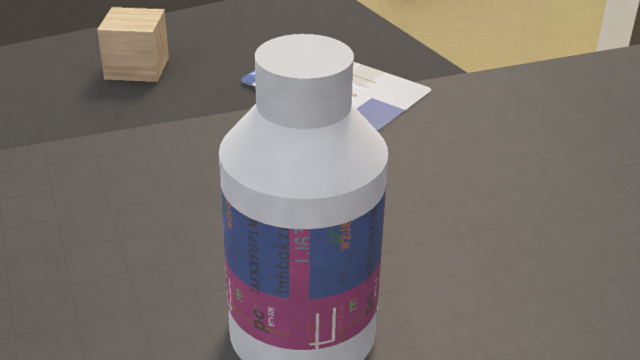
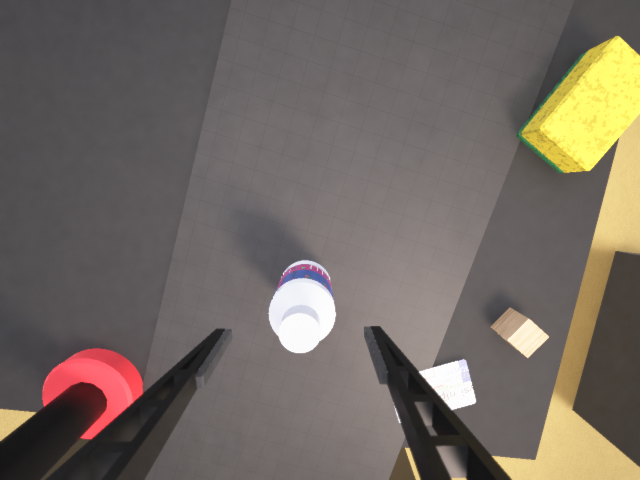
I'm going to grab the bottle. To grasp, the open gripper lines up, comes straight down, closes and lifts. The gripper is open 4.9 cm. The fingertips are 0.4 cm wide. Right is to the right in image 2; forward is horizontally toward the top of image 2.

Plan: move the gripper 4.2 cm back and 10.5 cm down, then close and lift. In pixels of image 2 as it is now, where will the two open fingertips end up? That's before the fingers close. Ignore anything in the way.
[273, 321] and [340, 320]

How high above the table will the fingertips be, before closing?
8.4 cm

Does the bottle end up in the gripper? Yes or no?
Yes

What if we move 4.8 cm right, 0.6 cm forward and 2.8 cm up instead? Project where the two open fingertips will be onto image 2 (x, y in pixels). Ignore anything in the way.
[374, 357] and [549, 354]

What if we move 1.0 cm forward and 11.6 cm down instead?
[274, 249] and [340, 248]
